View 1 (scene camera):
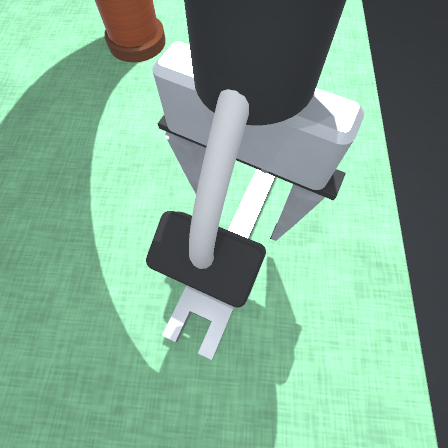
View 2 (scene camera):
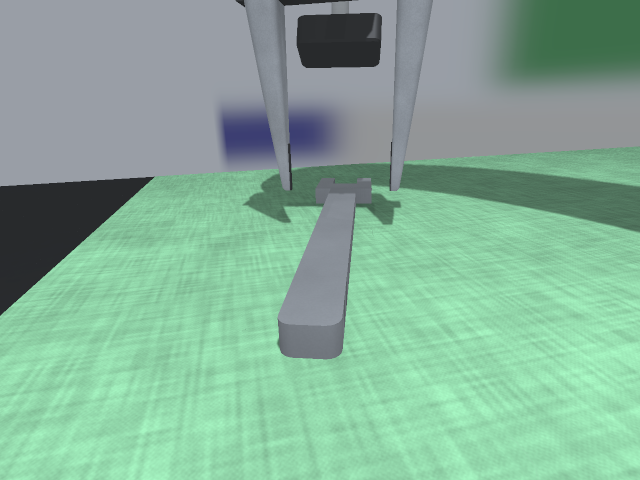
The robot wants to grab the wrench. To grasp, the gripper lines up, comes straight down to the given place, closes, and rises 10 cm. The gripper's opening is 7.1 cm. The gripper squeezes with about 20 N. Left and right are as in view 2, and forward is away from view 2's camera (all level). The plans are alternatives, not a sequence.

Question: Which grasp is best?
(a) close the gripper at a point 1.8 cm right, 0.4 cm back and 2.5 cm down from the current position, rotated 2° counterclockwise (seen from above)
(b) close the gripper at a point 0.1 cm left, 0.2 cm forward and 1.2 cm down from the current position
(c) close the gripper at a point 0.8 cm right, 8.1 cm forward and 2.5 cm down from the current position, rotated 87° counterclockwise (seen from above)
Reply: (a)

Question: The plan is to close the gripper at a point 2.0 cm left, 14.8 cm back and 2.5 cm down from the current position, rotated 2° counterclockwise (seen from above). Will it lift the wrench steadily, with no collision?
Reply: No

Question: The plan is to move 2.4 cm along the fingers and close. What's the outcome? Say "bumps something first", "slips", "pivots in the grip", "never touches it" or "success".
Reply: success

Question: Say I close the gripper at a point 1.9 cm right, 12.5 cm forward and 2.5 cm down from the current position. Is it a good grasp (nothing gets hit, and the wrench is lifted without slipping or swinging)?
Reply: No

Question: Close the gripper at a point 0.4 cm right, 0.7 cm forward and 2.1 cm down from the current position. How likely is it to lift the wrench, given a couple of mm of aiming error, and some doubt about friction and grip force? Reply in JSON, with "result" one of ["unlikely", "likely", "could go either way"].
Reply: {"result": "likely"}

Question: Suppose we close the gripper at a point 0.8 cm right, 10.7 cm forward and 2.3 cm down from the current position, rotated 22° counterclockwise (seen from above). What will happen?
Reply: It swings in the fingers, since they grip too far from its center of mass.

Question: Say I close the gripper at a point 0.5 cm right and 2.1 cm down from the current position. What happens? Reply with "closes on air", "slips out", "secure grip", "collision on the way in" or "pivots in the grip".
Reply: secure grip

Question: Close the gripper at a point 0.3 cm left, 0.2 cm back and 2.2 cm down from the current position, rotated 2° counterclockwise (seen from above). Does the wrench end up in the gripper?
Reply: Yes

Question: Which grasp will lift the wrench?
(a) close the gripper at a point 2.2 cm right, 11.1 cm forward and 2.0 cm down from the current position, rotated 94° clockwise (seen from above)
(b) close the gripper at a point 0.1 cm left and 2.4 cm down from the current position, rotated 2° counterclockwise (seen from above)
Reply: (b)
